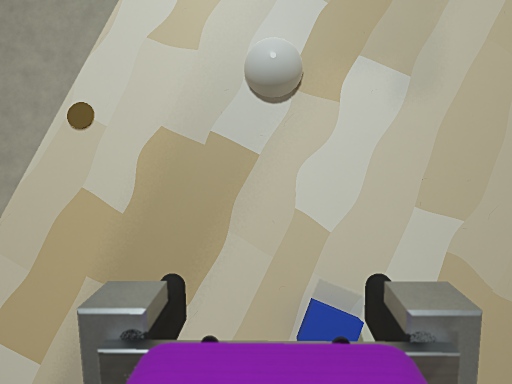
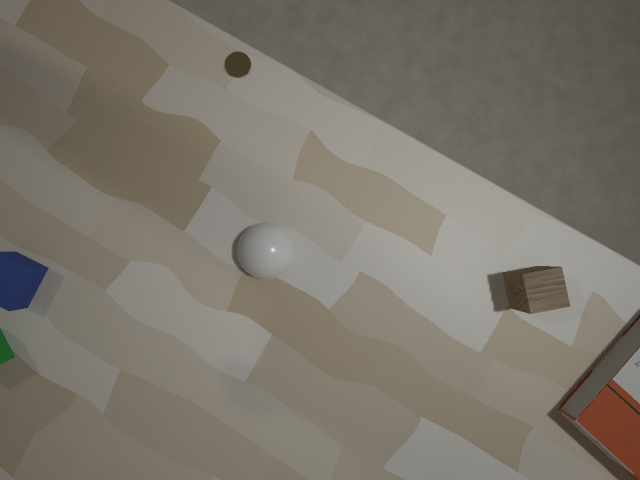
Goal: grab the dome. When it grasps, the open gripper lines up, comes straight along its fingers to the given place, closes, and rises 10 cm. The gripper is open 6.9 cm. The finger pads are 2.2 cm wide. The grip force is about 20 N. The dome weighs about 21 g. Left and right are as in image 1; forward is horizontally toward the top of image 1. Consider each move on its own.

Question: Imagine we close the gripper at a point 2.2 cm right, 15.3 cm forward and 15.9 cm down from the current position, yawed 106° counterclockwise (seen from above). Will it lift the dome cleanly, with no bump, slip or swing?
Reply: No

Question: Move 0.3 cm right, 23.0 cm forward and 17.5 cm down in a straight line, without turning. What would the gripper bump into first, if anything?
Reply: The table

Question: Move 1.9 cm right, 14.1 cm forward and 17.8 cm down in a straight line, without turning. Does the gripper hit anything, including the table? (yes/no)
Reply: yes

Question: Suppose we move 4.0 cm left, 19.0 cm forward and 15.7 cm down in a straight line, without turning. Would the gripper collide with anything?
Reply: Yes.
